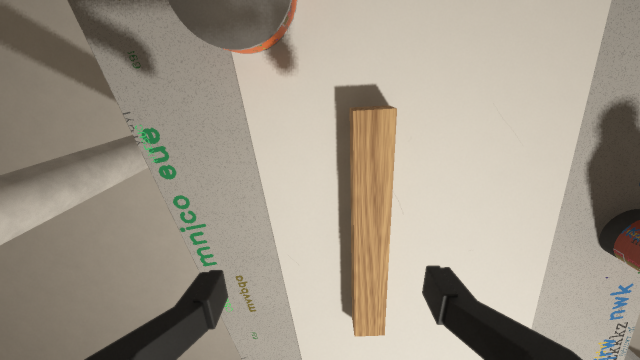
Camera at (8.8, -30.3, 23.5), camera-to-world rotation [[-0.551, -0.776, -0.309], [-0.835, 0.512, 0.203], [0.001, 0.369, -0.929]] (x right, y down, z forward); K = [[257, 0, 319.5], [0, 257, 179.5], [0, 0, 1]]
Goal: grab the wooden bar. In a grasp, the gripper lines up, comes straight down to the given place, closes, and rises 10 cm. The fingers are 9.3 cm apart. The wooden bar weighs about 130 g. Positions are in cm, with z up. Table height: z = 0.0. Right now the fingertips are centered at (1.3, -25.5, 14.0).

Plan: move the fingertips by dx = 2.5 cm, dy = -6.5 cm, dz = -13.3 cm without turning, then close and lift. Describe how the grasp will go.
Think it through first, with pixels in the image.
Open fingertips: (315, 119) and (422, 116)
Their height above the table: 0.7 cm
Way in: clear.
The fingers overlap it by 1.8 cm from their tips.
Width at the pads: 3.4 cm
Once gripped, the pads press on it head-on.
Weight: about 130 g
Center of mass: (369, 236), 11.8 cm horizontally from the middle of where it's gripped
The pads can hold that.
Answer: It's held firmly, and lifts cleanly.

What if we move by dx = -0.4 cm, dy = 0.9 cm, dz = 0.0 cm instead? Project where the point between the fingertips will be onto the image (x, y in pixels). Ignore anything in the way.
(312, 295)

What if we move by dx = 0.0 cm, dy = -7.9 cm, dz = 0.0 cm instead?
(485, 198)

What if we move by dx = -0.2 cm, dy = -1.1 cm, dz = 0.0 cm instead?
(347, 273)

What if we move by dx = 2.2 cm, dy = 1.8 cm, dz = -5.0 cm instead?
(280, 213)

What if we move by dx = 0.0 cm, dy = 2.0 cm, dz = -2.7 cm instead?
(294, 262)

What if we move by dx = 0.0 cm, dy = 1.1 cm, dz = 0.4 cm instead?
(305, 297)
